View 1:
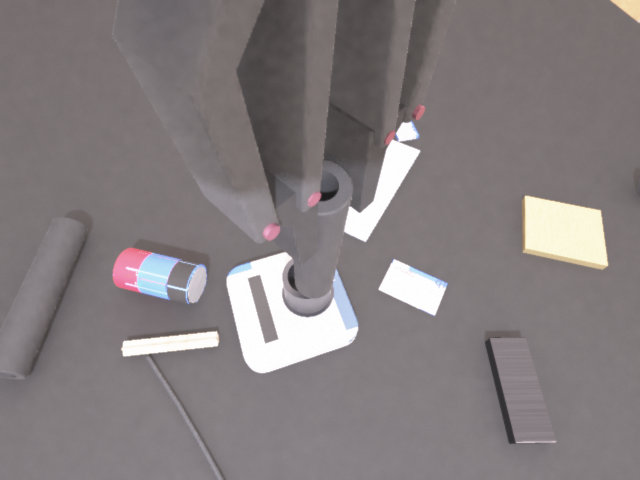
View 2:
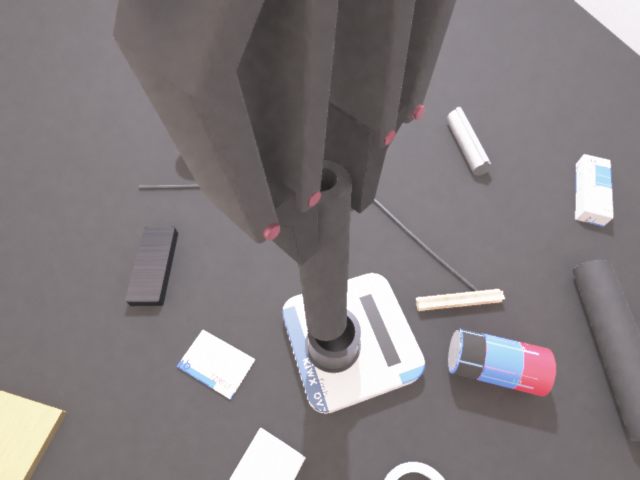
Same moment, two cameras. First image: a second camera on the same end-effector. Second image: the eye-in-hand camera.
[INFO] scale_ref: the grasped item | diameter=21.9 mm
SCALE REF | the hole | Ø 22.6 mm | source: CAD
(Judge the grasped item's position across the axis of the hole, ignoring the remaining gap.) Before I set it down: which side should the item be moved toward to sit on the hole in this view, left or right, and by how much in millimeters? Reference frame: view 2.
Right, 5 millimeters
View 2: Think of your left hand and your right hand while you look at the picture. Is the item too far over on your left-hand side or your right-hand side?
It's too far over on the left-hand side.
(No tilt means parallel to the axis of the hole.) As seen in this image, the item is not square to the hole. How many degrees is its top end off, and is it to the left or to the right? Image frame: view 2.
3 degrees, to the left
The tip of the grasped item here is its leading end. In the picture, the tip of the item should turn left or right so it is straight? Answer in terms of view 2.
left
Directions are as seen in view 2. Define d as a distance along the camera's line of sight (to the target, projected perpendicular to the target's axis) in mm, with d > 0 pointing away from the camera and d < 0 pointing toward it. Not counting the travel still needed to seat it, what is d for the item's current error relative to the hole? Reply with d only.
4
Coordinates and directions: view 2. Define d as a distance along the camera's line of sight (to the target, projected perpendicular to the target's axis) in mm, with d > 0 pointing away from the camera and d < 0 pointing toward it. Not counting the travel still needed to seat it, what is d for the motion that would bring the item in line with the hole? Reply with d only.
-4
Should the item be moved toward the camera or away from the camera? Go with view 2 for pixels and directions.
toward the camera
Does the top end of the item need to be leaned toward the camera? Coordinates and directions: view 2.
Yes
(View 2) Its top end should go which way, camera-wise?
Toward the camera.
